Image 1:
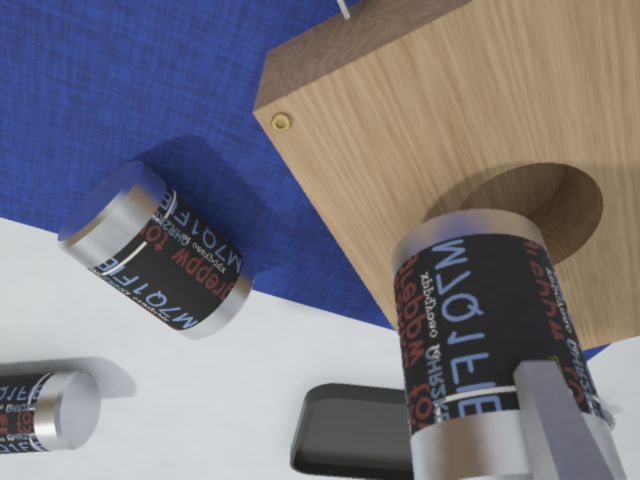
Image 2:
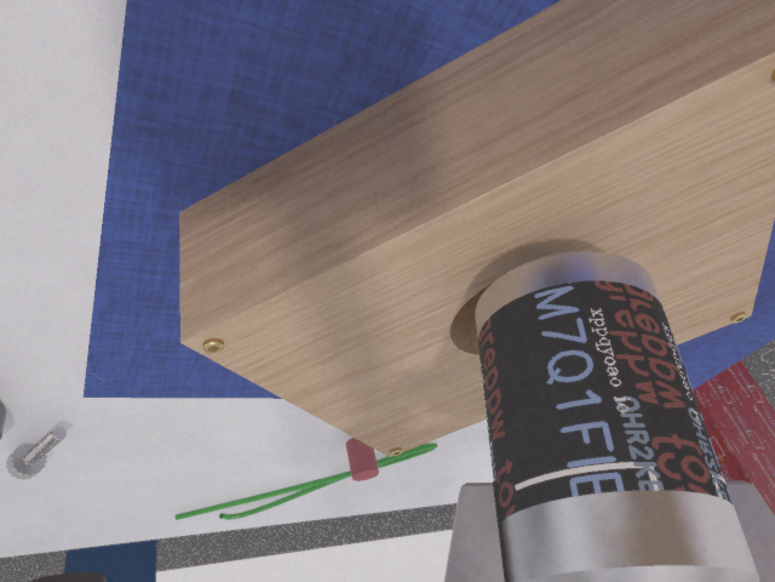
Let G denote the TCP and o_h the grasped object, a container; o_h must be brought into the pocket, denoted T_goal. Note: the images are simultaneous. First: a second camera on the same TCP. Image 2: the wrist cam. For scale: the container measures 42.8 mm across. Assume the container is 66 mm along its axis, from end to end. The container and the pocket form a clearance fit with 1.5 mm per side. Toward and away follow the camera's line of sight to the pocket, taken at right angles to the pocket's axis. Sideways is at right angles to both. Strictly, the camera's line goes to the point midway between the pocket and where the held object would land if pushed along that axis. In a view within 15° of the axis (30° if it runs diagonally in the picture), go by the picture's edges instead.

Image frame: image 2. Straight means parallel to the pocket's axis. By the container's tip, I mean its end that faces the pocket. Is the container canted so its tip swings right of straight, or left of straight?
Right
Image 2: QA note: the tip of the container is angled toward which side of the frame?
Right
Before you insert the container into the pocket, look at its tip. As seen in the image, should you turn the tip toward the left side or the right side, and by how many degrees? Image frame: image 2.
The left side, 11.4 degrees
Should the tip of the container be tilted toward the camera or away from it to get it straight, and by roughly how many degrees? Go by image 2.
Toward the camera, 5.8°
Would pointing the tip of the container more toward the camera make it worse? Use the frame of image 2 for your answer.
No
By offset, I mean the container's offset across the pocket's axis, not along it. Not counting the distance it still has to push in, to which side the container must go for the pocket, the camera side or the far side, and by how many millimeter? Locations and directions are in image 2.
To the far side, 19 mm.
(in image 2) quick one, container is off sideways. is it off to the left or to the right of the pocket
to the right
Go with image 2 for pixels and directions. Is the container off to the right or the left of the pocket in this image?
The right
